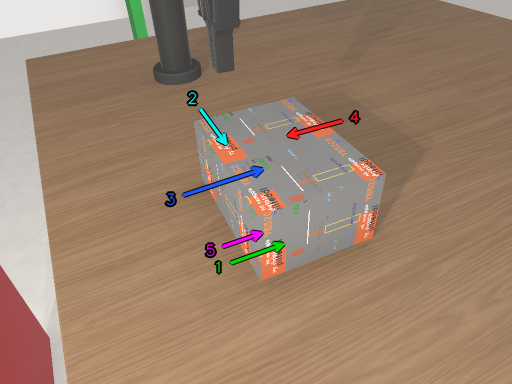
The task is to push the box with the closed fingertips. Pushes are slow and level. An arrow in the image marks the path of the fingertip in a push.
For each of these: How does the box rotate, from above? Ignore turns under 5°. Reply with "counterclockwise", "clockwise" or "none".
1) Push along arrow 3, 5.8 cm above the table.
none
